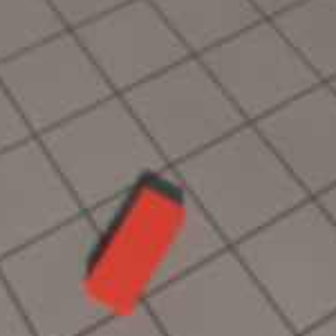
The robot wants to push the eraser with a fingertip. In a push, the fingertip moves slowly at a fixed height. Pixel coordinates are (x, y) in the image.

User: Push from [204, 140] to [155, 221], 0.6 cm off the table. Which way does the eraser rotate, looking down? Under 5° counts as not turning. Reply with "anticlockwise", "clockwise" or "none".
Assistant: none
